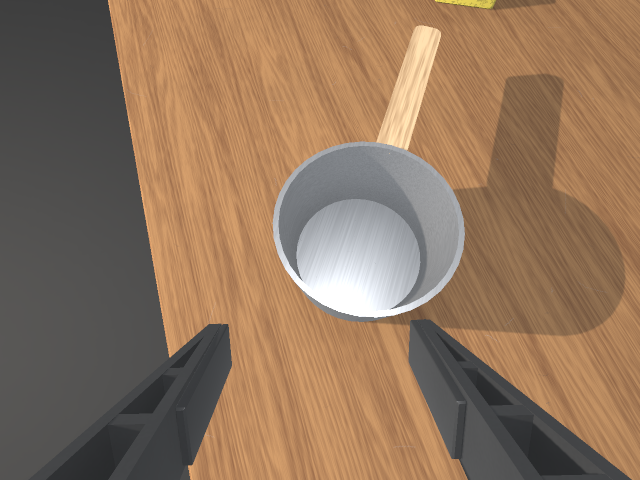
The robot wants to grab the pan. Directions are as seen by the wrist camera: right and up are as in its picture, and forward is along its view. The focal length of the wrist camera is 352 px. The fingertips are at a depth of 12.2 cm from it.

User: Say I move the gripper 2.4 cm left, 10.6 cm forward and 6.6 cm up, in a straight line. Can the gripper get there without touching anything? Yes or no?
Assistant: Yes
